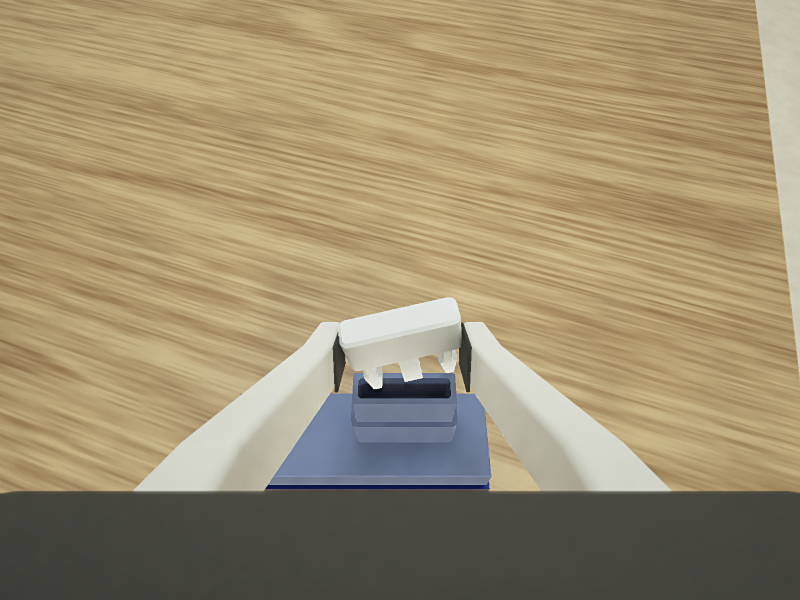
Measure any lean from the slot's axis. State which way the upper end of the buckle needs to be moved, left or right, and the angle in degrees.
Right, 8 degrees

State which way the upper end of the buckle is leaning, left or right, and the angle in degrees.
Left, 8 degrees

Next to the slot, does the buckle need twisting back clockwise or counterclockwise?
clockwise

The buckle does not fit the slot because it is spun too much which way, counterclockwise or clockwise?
counterclockwise

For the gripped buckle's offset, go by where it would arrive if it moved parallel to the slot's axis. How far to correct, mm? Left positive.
2.7 mm

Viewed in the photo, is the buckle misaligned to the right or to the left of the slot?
Right

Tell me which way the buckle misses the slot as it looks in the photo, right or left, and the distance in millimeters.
Right, 2.7 millimeters

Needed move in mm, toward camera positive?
3.1 mm

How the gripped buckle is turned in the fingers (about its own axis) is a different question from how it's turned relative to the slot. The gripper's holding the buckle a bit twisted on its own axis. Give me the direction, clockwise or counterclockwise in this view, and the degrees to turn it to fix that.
Clockwise, 10°

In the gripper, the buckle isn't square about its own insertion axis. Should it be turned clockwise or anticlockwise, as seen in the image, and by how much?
clockwise, 10°
